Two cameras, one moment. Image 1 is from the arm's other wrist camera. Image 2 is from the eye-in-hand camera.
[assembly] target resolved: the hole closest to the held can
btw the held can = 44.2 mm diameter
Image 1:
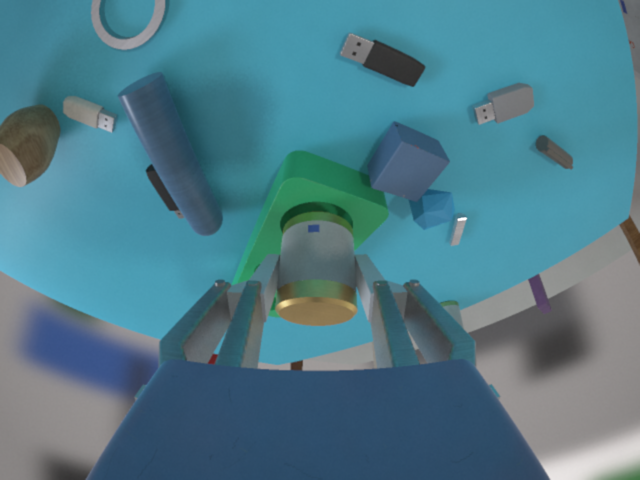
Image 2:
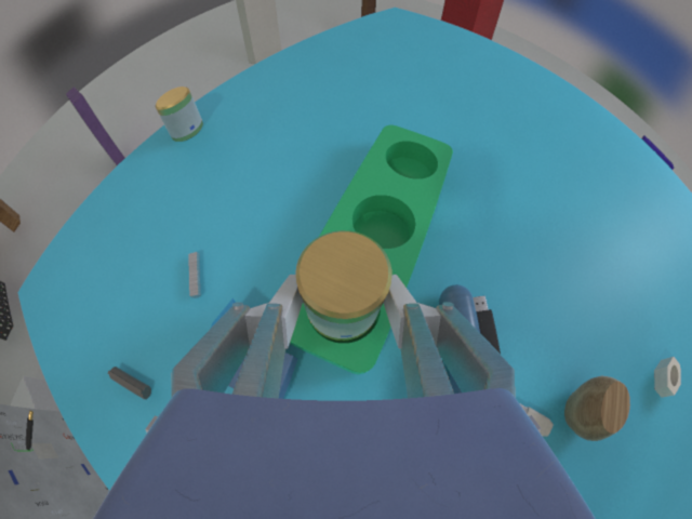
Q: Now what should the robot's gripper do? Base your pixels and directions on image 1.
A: It's lined up and straight, so slide it straight in.
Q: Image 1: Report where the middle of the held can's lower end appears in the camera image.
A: x=318, y=231
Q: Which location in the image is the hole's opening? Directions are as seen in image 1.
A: x=316, y=226
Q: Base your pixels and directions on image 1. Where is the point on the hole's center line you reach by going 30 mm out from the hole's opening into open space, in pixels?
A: x=316, y=267
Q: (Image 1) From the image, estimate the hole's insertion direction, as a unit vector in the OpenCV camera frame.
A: [-0.01, -0.81, 0.58]
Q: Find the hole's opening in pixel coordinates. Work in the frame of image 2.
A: x=343, y=306
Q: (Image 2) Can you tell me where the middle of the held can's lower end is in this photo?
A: x=342, y=306
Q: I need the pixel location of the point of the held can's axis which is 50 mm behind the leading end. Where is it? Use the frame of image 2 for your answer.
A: x=343, y=274
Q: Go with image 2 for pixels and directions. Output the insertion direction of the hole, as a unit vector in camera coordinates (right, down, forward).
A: [-0.01, 0.42, 0.91]
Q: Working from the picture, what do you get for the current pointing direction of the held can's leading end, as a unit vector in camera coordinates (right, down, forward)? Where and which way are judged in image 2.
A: [-0.03, 0.44, 0.90]
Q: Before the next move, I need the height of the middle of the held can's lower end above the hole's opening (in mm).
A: 4.7 mm
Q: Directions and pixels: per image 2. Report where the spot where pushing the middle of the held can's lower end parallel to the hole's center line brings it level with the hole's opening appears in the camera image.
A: x=342, y=308
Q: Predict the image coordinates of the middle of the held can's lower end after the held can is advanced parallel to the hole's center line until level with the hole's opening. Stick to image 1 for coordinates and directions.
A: x=318, y=226
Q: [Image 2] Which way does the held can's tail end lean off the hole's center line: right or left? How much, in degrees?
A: Right, 1.1 degrees
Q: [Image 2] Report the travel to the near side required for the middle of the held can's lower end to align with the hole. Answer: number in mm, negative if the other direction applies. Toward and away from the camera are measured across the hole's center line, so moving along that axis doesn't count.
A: -0.9
